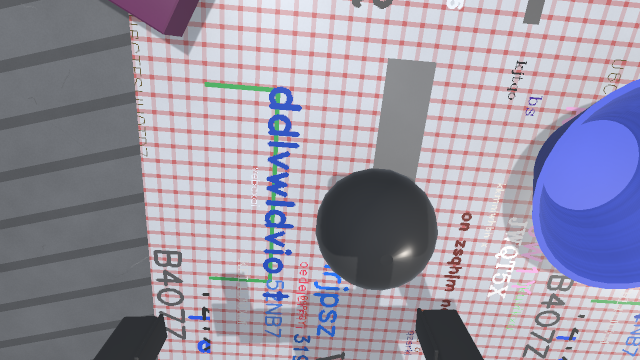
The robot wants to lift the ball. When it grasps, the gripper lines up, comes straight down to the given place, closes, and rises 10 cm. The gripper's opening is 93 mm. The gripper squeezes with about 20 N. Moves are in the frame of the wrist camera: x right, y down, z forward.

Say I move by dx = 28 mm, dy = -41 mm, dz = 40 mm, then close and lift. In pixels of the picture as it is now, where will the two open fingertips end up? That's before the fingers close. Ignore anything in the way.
[260, 205] and [451, 201]

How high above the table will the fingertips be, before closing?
44 mm

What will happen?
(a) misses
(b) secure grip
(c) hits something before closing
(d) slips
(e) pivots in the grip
d
